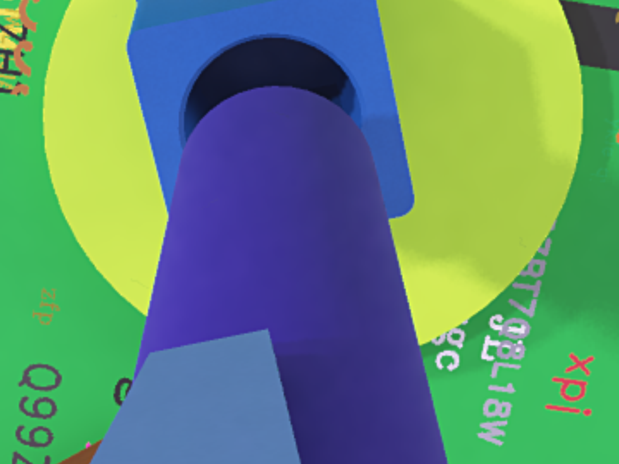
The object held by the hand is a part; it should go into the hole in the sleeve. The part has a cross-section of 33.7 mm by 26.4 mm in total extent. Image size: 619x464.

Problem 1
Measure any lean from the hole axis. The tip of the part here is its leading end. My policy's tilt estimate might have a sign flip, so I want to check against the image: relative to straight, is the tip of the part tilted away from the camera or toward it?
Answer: The tip is tilted away from the camera.

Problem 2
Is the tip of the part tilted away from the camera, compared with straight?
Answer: Yes

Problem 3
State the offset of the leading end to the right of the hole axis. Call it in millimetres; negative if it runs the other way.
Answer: -0.1

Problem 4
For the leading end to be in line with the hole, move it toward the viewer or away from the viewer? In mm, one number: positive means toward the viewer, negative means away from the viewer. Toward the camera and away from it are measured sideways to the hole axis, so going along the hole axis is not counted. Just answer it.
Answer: 0.0

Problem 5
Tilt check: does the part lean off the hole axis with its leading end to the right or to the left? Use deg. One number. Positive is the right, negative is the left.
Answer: 1

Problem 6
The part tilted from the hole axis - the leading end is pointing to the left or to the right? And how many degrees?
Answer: 1 degree right

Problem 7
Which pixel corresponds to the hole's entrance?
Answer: [273, 125]

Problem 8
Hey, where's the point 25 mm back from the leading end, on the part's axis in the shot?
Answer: [277, 229]

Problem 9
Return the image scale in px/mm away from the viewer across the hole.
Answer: 5.0

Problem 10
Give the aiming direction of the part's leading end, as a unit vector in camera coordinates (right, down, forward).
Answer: [0.02, -0.25, 0.97]

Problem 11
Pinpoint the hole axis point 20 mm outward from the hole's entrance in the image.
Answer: [275, 160]

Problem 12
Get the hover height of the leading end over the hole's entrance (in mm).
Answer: 30.2

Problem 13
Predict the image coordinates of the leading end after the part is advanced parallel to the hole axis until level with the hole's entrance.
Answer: [272, 125]
